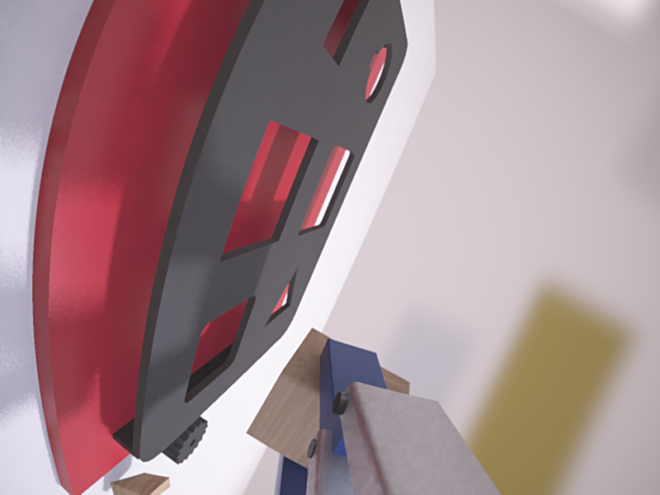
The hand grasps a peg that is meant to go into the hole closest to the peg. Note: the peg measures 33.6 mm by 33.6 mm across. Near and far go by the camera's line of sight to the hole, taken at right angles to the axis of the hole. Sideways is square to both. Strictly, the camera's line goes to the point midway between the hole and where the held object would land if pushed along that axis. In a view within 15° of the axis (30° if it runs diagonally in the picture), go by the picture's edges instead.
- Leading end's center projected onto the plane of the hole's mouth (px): (222, 344)
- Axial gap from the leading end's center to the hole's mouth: 24.5 mm
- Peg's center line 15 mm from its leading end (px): (316, 401)
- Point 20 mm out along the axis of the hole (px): (267, 376)
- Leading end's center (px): (279, 379)
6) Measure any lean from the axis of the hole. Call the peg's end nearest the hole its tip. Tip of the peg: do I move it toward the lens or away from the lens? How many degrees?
Away from the lens, 5°
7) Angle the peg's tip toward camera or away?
away
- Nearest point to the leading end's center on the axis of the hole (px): (278, 382)
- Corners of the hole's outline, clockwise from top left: (202, 326), (258, 292), (233, 363), (182, 407)
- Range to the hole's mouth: 13.1 cm
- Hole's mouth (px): (221, 348)
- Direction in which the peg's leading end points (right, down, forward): [-0.86, -0.50, 0.11]
